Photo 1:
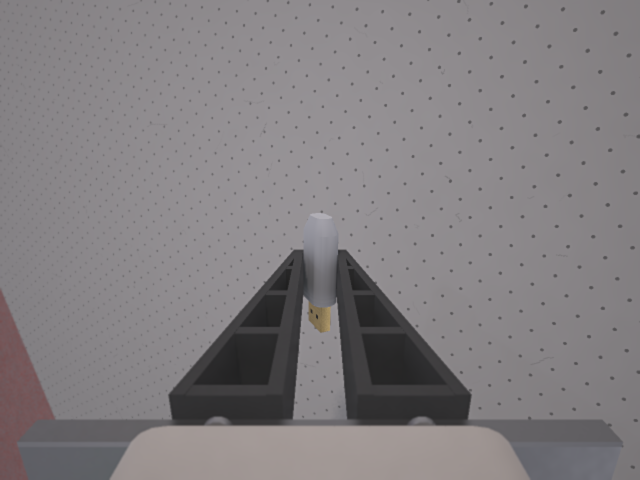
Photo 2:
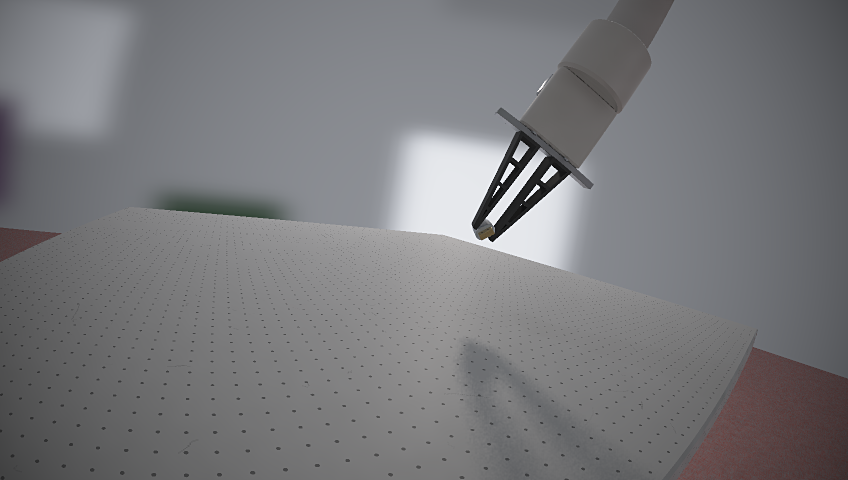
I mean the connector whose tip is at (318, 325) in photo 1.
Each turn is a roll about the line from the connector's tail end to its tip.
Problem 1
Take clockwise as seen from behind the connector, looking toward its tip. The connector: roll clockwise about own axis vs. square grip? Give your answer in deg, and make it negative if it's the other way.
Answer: -26.0
